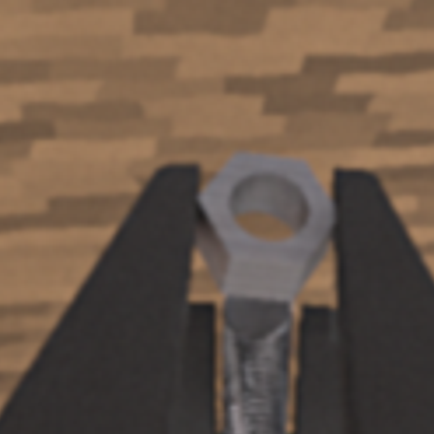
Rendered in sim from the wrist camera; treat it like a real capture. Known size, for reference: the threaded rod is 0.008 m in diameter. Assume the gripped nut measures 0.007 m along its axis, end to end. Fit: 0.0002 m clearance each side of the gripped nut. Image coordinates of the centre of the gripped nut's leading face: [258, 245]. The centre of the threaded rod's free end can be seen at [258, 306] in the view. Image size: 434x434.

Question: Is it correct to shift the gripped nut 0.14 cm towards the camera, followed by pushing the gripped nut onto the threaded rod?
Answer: No. Tilt the gripped nut's rear end 8 degrees left, pivoting on its leading end. Then make that move, and push it straight on.
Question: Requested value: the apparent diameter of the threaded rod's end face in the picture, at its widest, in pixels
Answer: 70
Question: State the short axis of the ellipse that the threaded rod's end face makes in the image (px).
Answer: 63
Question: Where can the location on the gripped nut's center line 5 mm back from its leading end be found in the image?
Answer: [266, 216]
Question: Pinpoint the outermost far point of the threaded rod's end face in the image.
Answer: [258, 275]
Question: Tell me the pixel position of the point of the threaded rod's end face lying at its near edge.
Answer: [257, 338]
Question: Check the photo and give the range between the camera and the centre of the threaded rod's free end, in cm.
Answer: 16.2 cm
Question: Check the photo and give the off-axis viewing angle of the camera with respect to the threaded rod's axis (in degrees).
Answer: 33
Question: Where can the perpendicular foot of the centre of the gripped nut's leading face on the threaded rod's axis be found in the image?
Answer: [259, 256]
